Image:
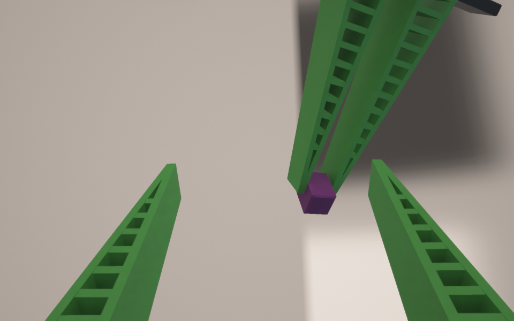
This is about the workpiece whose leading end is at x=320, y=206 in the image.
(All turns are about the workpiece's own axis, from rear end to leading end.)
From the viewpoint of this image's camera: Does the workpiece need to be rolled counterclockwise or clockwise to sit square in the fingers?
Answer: clockwise
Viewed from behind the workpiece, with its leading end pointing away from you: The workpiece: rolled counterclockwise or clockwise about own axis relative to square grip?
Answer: clockwise
